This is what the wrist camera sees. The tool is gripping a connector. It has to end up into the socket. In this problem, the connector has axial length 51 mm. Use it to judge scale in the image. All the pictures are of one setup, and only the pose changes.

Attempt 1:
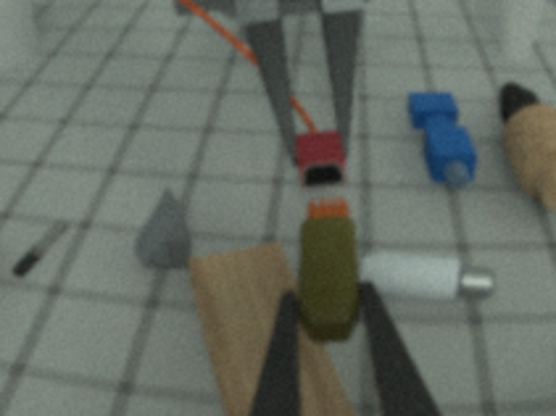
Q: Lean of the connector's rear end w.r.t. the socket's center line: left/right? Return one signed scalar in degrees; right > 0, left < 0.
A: -5
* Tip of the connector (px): (327, 206)

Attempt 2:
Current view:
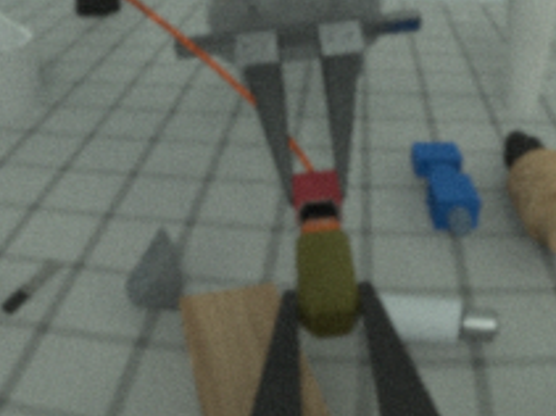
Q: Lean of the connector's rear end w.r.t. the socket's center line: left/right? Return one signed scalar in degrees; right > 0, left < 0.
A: 0
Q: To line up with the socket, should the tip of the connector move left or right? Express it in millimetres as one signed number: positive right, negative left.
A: 0.0
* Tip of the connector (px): (320, 229)

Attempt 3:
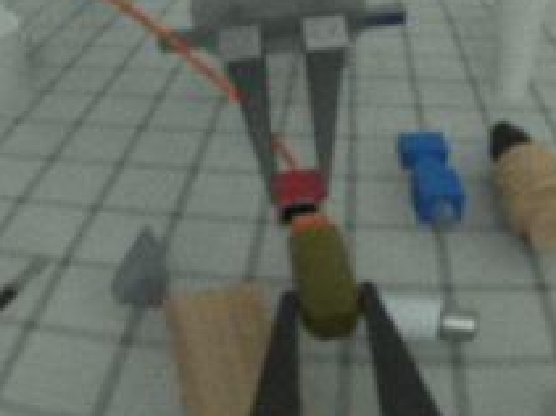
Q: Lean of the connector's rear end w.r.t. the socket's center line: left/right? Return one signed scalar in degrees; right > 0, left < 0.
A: 5
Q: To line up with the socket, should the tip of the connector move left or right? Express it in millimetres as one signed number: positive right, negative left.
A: -3.0
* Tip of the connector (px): (309, 223)

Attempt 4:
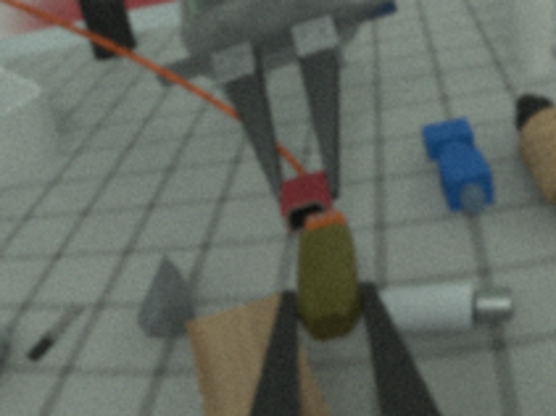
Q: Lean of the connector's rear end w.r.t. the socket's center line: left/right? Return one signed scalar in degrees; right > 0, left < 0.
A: 0
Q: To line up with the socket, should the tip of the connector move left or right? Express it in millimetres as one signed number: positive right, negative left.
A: -5.7
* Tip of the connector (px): (325, 222)

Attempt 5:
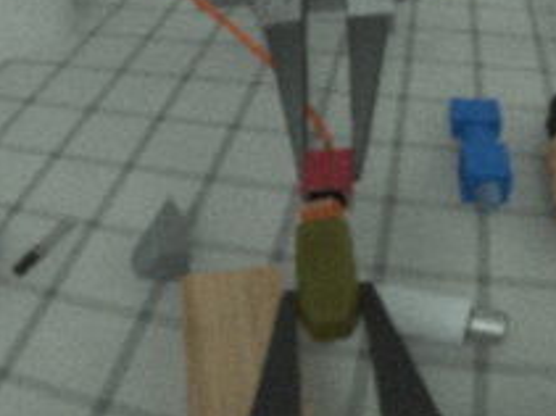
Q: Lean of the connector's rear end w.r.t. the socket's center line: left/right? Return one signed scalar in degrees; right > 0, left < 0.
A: 7
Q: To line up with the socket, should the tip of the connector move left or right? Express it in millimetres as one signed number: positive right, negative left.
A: 1.4
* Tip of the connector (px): (321, 209)
